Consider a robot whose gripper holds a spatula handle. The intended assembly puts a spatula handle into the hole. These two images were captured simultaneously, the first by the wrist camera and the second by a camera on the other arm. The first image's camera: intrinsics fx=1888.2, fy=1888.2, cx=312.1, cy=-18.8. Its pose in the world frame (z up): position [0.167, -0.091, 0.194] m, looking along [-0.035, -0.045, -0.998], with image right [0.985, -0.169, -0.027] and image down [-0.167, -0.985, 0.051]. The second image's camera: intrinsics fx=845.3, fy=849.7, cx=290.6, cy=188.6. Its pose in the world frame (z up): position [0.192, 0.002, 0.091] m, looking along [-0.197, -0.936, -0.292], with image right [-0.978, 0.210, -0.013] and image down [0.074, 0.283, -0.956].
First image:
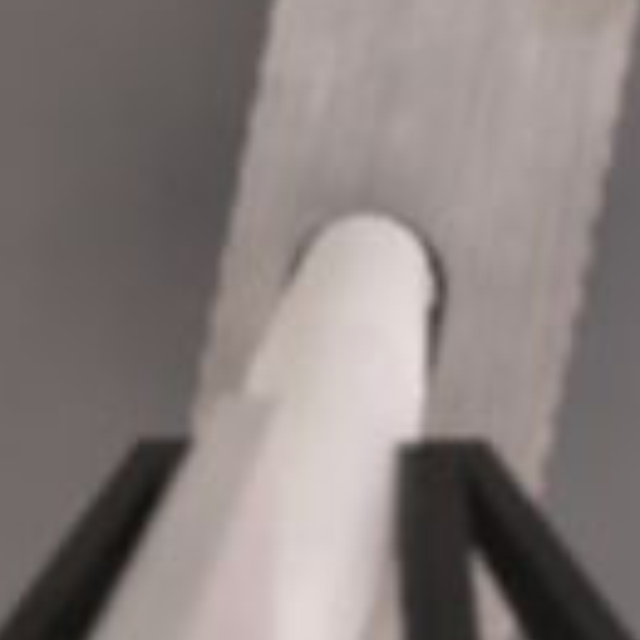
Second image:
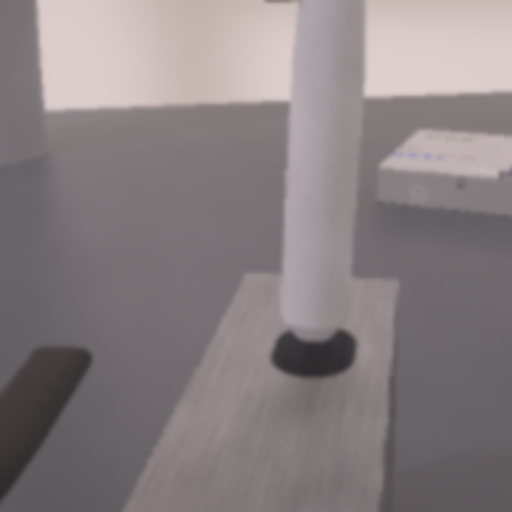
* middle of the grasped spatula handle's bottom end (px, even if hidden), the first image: [367, 297]
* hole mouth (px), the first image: [361, 318]
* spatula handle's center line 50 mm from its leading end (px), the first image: [323, 458]
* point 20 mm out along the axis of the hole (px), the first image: [361, 373]
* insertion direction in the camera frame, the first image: [0.03, -0.05, 1.00]
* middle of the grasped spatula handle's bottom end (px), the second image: [312, 327]
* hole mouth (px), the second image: [314, 349]
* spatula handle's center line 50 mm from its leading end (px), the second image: [329, 35]
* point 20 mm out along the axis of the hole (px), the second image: [314, 244]
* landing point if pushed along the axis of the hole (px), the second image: [312, 358]
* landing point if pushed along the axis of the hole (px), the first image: [367, 283]

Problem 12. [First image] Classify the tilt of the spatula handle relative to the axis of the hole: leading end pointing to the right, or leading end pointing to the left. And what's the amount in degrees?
right, 3 deg

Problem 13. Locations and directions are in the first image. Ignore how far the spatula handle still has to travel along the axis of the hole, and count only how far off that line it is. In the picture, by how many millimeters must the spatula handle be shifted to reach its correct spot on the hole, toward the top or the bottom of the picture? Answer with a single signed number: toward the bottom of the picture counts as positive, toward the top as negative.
+3.2 mm

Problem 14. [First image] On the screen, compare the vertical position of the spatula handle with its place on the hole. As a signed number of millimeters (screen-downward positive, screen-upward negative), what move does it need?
+3.2 mm

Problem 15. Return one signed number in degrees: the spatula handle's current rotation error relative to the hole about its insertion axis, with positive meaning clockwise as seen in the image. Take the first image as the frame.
-10

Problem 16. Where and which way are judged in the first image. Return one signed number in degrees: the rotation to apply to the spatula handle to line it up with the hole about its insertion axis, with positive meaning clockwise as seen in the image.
10

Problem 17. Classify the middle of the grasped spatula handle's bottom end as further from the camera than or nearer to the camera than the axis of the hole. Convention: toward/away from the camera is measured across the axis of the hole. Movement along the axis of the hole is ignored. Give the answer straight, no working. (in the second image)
nearer

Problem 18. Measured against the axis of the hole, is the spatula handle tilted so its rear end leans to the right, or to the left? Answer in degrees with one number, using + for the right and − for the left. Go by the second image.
3

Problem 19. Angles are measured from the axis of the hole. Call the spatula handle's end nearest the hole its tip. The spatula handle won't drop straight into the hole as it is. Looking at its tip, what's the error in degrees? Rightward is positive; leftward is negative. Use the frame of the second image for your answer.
-3°

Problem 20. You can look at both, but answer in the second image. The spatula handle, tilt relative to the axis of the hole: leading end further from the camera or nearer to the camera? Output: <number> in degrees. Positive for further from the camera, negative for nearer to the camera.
0

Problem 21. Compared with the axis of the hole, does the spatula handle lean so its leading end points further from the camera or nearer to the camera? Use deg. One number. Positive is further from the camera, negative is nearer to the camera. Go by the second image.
0
